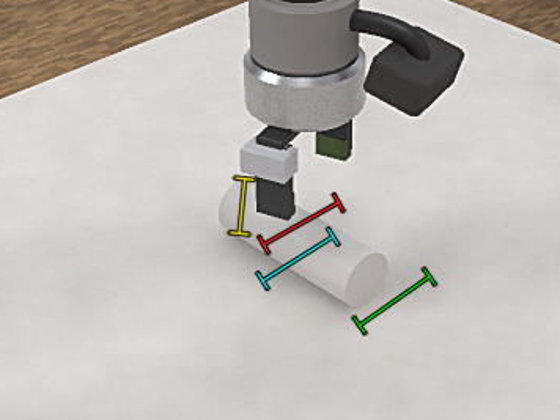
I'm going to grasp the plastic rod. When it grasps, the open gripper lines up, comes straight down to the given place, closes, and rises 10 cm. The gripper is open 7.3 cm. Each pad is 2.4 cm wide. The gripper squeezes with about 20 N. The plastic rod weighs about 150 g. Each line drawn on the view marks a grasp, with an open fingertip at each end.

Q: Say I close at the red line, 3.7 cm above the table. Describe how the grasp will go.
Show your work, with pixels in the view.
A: Open fingertips: (263, 244) and (338, 202)
Way in: clear.
The fingers overlap it by 0.4 cm from their tips.
They meet a corner or a slope.
That's too steep for friction to hold.
Answer: It slips out of the fingers as they lift.
